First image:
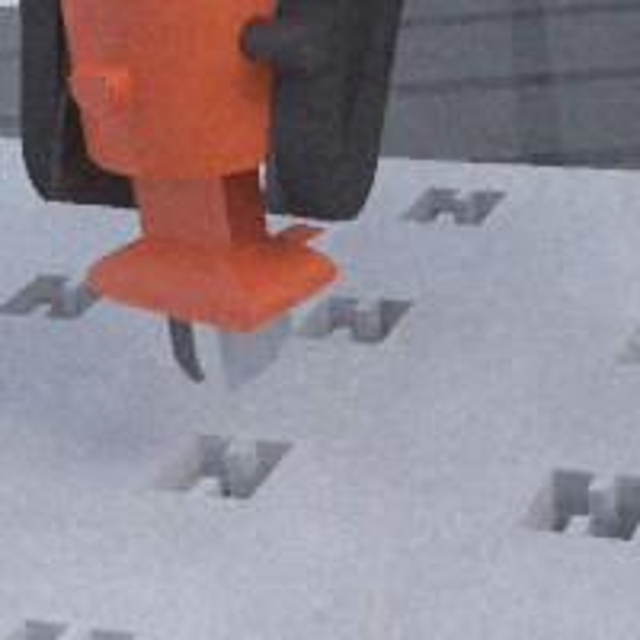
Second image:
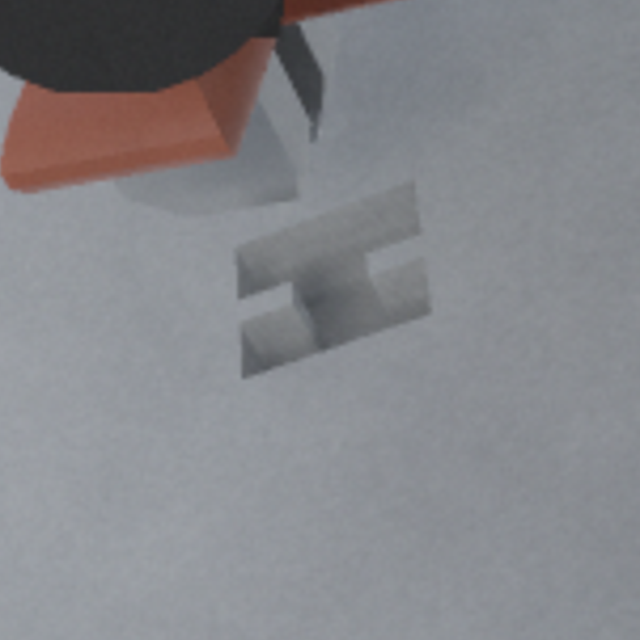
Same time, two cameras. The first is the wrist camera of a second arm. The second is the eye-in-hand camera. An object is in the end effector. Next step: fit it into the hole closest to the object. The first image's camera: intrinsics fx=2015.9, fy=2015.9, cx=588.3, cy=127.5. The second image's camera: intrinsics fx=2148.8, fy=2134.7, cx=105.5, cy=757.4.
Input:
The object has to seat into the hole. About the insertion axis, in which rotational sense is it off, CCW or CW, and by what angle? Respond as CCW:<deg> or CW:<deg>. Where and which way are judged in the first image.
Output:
CW:17.0
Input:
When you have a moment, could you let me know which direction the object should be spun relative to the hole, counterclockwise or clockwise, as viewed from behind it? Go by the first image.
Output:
Counterclockwise
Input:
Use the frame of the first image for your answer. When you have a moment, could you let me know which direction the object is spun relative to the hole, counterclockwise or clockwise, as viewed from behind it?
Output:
Clockwise
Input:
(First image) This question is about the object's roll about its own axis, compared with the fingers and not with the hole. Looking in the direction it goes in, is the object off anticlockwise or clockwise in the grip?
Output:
clockwise
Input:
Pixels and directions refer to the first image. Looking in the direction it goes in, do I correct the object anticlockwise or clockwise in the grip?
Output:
anticlockwise
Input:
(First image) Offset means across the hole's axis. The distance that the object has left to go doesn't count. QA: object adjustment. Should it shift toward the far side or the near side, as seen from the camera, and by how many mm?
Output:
Far side, 1.1 mm
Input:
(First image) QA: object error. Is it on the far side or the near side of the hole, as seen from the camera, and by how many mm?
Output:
Near side, 1.1 mm
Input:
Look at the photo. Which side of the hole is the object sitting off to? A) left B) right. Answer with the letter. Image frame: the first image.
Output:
B
